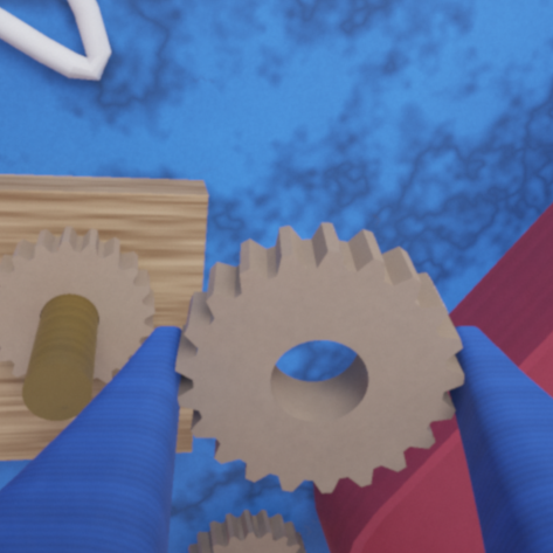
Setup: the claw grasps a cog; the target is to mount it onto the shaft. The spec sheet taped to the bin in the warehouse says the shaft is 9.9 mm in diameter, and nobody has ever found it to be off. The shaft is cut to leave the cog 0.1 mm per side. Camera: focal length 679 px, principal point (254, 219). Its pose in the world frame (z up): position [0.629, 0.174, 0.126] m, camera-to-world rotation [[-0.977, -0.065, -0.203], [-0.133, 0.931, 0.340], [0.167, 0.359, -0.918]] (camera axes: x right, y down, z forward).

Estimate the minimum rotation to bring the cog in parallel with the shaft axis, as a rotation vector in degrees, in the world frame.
[2, -9, 0]

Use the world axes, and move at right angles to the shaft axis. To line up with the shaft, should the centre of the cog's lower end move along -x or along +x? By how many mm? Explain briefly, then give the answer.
Move right ≈ -32.8 mm, along [-0.99, -0.17, 0.00]
Move farther from the camera ≈ 17.8 mm, along [-0.17, 0.99, 0.00]
x: -32.8 × -0.99 + 17.8 × -0.17 = 29.4 mm
Final answer: +x, 29.4 mm

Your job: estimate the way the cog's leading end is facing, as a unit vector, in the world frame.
[-0.16, -0.04, -0.99]

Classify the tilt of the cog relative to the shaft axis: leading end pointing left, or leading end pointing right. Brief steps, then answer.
Leading end at (313, 344)
10 mm back along its center line: (322, 399)
If it were straight, that would be at (338, 397)
The difference has a component of 16.5 px left
At about 9.84 px/mm, that's 16.5 / 9.84 = 1.7 mm
Its tail end leans asin(1.7 / 10) = 10° that way, so its leading end points right
Final answer: Right

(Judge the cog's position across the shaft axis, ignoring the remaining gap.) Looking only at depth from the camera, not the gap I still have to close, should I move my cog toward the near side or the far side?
Toward the far side.

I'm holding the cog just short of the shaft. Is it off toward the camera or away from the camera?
It's off toward the camera.

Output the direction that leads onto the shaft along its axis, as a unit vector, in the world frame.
[0.00, 0.00, -1.00]

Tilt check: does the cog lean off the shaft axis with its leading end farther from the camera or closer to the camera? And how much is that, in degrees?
Closer, 1 degree
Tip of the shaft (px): (57, 392)
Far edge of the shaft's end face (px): (61, 420)
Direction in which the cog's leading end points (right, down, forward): [0.00, -0.38, 0.92]
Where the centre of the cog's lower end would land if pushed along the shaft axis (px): (274, 260)
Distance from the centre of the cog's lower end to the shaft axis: 37.3 mm
